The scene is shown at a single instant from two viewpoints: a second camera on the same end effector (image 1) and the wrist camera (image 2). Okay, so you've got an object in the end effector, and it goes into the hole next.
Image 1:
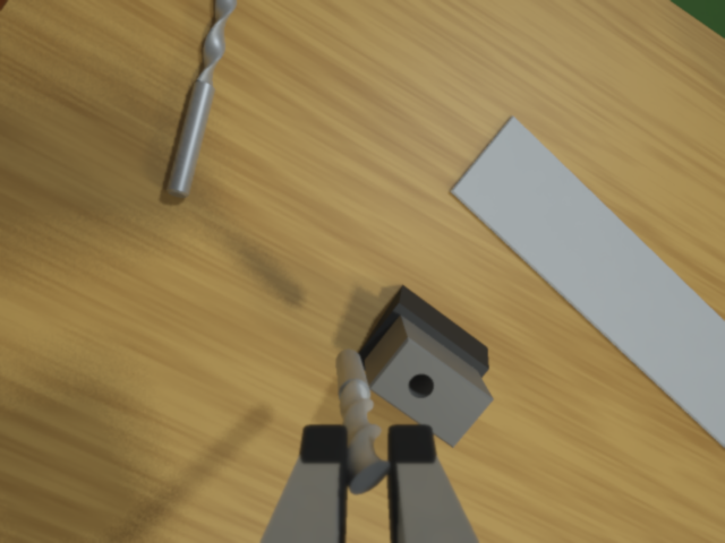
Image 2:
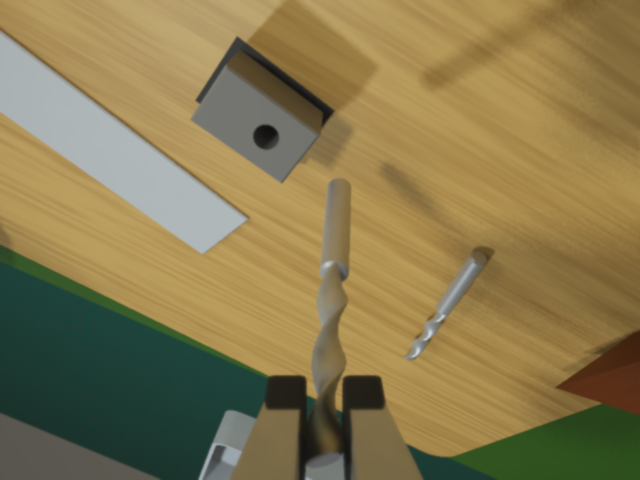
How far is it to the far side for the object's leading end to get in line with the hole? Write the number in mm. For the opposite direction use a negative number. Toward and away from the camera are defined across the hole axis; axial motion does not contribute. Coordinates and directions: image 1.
14.7
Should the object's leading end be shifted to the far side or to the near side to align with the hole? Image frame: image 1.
far side
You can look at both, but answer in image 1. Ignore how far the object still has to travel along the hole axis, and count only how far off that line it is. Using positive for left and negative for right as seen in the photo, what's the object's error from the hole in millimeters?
+18.7 mm
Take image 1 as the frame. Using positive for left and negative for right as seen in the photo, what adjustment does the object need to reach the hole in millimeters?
-18.7 mm
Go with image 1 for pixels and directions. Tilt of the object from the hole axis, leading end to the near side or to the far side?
far side
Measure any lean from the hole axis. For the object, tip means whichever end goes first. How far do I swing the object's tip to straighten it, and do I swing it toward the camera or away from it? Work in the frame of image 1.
8.4°, toward the camera
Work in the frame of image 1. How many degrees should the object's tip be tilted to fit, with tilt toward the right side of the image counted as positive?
3.3°
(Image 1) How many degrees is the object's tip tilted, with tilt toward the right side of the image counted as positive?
-3.3°
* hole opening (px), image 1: [421, 386]
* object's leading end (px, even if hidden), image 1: [348, 361]
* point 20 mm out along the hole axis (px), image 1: [430, 416]
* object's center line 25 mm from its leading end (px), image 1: [352, 382]
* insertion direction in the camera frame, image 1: [-0.03, -0.20, 0.98]
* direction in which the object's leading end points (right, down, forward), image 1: [-0.06, -0.05, 1.00]
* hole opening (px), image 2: [266, 137]
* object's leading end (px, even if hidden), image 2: [339, 187]
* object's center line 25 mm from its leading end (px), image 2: [336, 241]
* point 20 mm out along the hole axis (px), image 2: [257, 162]
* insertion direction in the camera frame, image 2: [0.03, -0.48, 0.88]
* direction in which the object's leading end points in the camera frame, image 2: [0.06, -0.61, 0.79]
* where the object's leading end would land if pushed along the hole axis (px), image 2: [339, 174]
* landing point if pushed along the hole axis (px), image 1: [347, 349]
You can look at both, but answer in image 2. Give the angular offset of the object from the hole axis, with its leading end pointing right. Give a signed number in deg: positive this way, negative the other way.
0.3
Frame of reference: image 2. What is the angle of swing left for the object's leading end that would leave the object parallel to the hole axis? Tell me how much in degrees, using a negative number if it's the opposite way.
0.3
